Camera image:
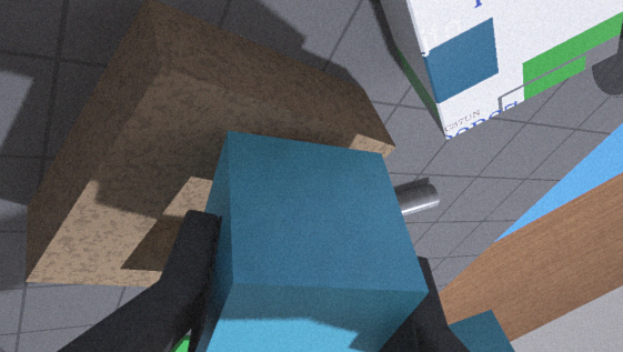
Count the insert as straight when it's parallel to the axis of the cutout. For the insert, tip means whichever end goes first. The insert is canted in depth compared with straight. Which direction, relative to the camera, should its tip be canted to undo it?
Toward the camera
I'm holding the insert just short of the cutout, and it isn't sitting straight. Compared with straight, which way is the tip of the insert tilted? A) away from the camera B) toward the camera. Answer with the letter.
A
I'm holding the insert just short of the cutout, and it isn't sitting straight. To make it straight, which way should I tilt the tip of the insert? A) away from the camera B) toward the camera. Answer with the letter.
B
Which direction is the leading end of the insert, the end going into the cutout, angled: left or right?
right
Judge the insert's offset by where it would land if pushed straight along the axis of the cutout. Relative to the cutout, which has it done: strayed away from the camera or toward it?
toward
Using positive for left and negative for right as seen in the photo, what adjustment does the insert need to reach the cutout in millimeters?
+20 mm
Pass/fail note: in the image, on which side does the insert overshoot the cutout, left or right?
Right
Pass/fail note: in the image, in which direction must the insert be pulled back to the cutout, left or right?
Left
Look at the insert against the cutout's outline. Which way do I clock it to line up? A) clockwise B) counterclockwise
A
